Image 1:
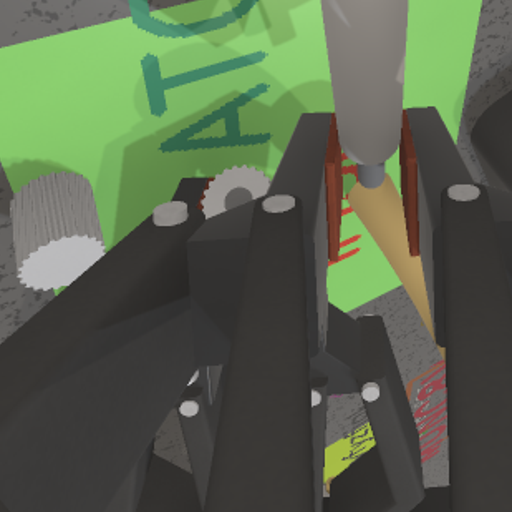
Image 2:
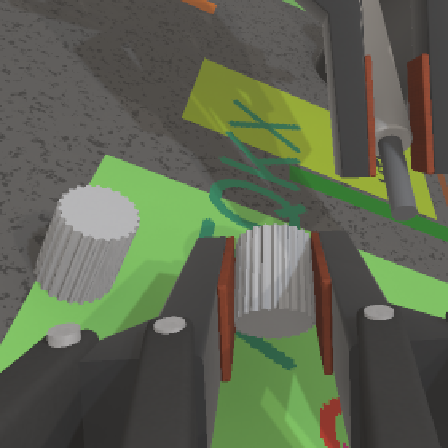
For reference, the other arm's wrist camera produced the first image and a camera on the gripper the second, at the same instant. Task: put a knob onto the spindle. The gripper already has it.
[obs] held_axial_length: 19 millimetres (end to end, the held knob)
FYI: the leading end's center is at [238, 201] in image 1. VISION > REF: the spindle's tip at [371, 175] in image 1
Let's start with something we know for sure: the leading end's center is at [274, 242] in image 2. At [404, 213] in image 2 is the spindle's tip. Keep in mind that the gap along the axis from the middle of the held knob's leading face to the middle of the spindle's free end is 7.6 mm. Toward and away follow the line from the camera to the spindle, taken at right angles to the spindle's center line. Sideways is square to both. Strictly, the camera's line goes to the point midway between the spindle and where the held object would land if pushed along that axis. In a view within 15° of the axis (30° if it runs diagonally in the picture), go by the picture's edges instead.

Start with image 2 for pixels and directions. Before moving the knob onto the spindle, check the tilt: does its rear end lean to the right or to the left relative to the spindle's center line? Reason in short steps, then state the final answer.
Leading end at [274, 242]
10 mm back along its center line: [274, 283]
If it were straight, that would be at [275, 280]
The difference has a component of 2.0 px to the left
At about 4.49 px/mm, that's 2.0 / 4.49 = 0.4 mm
Its rear end leans asin(0.4 / 10) = 2° that way, so its leading end points to the right
Final answer: Left

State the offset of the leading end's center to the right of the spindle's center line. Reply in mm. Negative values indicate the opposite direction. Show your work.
Leading end at [274, 242], spindle at [404, 213]
Gap along the axis ≈ 7.6 mm
Pushed straight on, it lands at [273, 215]
Its miss has a component of 130.2 px to the left
Scale that way ≈ 4.09 px/mm
Offset = 130.2 / 4.09 = 31.8 mm
Final answer: -31.8

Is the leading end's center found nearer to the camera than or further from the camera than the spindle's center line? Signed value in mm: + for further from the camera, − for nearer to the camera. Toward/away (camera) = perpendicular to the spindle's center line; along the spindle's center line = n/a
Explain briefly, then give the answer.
Image 2: leading end at [274, 242], spindle at [404, 213]
Image 1: leading end at [238, 201], spindle at [371, 175]
Let g be the gap along the axis, d the offset away from image 2's camera, and s the offset to the right in image 2
s ≈ -31.8 mm
In image 2 it looks 0.9 mm out along the axis: 0.83 g + 0.56 d + 0.07 s = 0.9
In image 1 it looks 4.3 mm out along the axis: 0.34 g - 0.93 d + 0.12 s = 4.3
Solving: g = 7.7 mm, d = -5.9 mm
Final answer: -5.9

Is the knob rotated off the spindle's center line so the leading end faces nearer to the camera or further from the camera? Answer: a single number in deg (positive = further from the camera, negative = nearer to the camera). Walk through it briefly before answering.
Leading end at [274, 242]
10 mm back along its center line: [274, 283]
If it were straight, that would be at [275, 280]
The difference has a component of 2.2 px further from the camera
At about 2.35 px/mm, that's 2.2 / 2.35 = 0.9 mm
Its rear end leans asin(0.9 / 10) = 5° that way, so its leading end points nearer to the camera
Final answer: -5
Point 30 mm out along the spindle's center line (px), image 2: [428, 328]
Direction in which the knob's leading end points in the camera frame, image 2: [-0.05, -0.77, 0.64]
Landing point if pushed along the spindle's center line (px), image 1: [232, 190]
